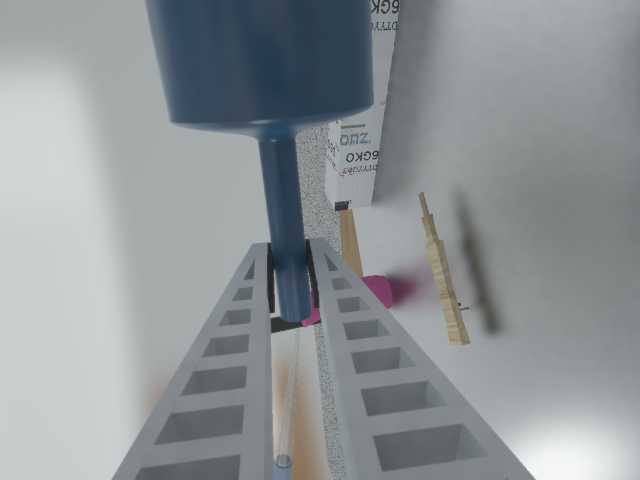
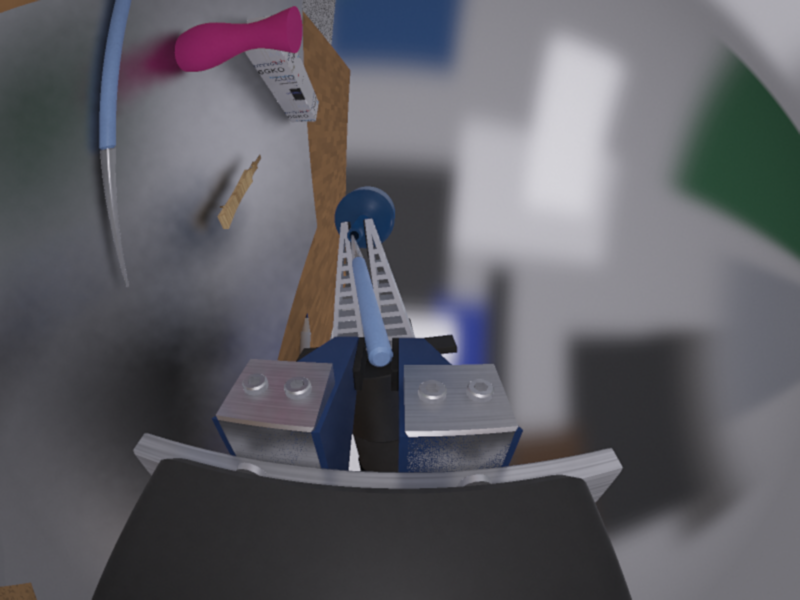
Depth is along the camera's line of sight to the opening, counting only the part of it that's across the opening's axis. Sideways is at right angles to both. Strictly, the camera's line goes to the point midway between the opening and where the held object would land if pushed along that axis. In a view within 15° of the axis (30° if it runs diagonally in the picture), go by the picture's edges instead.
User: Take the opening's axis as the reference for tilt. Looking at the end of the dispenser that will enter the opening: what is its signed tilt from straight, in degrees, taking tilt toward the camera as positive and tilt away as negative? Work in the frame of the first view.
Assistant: -2.3°
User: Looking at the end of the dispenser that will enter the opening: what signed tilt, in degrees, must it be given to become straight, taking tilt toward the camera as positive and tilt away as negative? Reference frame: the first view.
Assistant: 2.3°
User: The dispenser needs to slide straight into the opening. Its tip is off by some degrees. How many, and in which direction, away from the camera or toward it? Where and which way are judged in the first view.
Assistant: 2.3 degrees, away from the camera.
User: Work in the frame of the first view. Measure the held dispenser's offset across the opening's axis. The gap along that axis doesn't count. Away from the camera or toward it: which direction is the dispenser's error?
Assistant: Away from the camera.
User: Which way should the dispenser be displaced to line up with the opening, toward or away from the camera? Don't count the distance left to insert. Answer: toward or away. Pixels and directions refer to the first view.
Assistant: toward
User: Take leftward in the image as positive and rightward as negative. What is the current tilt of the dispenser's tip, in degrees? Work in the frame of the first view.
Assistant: -11.2°
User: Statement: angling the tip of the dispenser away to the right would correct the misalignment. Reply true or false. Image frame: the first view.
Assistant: false
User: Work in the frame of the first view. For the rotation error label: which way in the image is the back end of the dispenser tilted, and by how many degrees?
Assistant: Left, 11.2°
